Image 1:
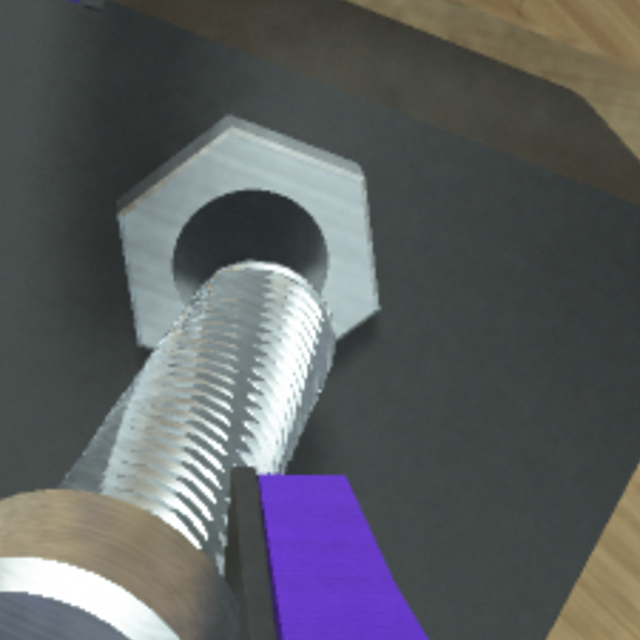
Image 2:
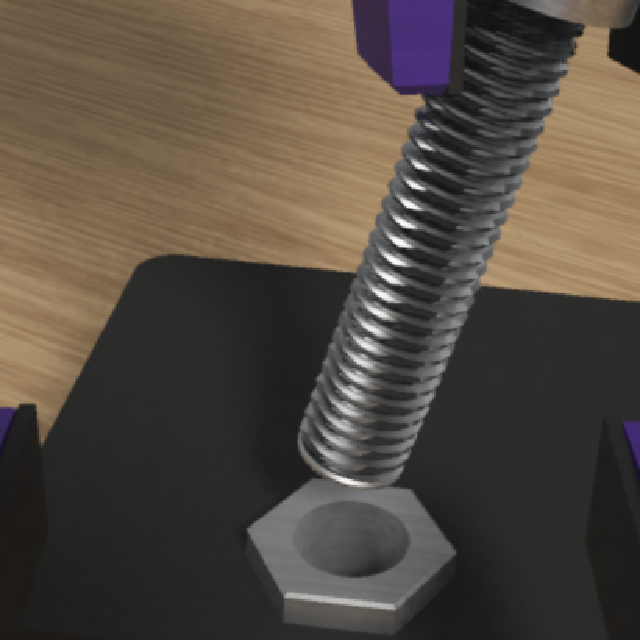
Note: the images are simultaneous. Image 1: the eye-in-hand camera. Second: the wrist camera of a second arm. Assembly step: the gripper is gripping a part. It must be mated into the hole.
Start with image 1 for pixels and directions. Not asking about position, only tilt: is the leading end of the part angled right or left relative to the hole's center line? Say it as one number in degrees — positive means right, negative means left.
+14
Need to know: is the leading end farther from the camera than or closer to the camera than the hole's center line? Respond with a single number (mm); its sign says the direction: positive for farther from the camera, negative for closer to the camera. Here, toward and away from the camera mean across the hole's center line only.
+2.4
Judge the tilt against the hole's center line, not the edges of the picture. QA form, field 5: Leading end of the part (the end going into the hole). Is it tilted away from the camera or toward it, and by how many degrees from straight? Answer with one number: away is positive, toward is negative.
6°
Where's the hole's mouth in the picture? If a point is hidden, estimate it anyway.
(250, 264)
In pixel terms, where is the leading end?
(261, 332)
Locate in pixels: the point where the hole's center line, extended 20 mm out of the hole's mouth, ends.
(271, 356)
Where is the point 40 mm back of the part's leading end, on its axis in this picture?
(138, 549)
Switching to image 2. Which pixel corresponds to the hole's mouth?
(351, 537)
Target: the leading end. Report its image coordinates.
(348, 456)
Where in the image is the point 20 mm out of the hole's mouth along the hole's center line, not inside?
(361, 383)
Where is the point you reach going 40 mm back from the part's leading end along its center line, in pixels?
(480, 116)
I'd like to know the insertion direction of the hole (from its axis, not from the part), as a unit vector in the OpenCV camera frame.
[-0.06, 0.85, 0.52]
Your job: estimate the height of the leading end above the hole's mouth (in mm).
9.2 mm
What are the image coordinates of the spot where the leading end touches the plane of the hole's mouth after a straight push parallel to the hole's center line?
(344, 524)
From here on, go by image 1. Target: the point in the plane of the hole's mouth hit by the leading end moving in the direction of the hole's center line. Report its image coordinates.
(252, 291)
